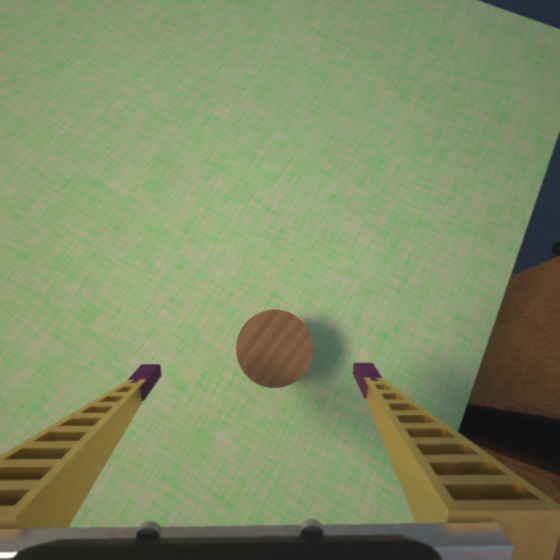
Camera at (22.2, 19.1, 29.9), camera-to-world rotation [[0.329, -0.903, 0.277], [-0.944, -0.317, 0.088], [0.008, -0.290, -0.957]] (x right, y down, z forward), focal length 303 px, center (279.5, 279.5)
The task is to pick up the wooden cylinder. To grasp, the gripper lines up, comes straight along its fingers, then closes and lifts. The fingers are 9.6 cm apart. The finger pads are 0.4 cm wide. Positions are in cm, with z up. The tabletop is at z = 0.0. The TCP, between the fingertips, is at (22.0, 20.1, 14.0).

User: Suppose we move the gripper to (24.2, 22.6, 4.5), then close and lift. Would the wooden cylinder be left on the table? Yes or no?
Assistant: Yes

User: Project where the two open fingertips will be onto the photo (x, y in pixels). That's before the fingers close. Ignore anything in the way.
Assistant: (187, 335) and (303, 334)

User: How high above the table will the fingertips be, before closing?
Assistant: 4.5 cm

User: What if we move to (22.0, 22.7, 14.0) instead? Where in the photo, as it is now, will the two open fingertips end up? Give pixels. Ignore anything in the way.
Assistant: (115, 352) and (303, 351)

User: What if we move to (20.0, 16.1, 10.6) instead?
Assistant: (230, 429) and (395, 427)

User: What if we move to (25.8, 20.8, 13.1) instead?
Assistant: (185, 299) and (354, 298)

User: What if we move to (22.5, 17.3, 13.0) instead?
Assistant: (219, 379) and (400, 378)

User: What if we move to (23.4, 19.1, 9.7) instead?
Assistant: (209, 354) and (357, 353)

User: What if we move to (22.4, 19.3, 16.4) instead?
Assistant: (162, 367) and (386, 365)

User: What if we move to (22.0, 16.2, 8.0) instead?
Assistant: (246, 390) and (386, 389)

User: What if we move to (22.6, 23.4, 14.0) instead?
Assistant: (107, 336) and (293, 335)
